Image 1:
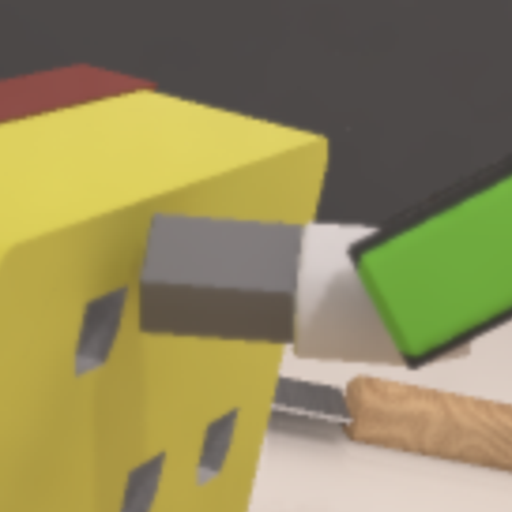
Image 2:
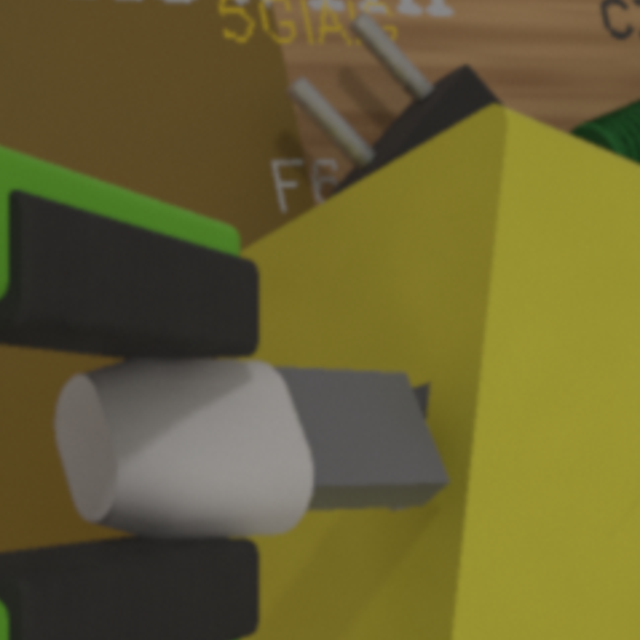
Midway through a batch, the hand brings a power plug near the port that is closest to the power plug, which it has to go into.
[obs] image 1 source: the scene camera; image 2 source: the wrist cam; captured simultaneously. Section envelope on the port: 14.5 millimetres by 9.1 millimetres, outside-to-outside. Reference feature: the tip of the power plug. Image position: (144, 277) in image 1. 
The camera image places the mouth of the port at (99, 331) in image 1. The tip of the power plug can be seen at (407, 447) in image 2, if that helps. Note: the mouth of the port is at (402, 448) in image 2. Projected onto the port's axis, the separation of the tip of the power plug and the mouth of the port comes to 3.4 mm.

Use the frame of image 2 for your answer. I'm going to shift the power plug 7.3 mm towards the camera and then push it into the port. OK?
No. That move goes the wrong way. Tilt the power plug's back end 11° up in the image and 12° away from the camera, pivoting on its tip. Roll it 24° clockwise, as seen from its back end. Move the power plug 7.3 mm away from the camera. Then push it straight in.
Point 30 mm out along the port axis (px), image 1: (350, 403)
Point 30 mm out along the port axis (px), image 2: (148, 386)
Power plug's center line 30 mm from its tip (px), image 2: (156, 447)
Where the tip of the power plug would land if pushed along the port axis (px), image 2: (434, 453)
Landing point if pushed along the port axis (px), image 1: (117, 269)
